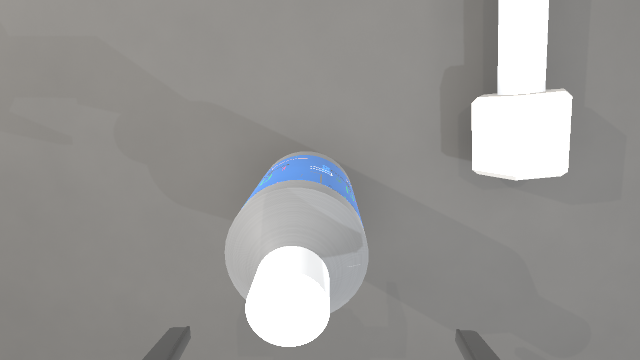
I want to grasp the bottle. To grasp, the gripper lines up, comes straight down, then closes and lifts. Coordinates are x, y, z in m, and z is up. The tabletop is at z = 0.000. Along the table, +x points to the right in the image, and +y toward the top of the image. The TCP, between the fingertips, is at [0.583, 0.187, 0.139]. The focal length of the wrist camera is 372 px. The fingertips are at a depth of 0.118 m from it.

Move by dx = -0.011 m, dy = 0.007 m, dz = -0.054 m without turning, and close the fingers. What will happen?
It's held firmly, and lifts cleanly.

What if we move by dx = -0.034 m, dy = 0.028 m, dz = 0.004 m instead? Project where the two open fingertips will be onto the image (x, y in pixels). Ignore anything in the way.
[60, 254] and [349, 256]

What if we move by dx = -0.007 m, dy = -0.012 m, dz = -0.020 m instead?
[191, 327] and [414, 329]
